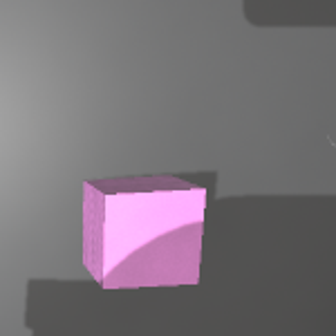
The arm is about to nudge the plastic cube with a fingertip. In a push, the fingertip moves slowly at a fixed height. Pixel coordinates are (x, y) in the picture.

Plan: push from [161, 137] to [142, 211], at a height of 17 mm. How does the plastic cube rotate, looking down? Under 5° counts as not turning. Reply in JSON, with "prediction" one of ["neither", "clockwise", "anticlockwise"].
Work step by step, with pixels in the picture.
In the picture, it goes mostly down.
The center of mass is at [138, 229].
The push's line passes through the center of mass.
Pushing down, through the center of mass, slides it with almost no turn.
Answer: {"prediction": "neither"}
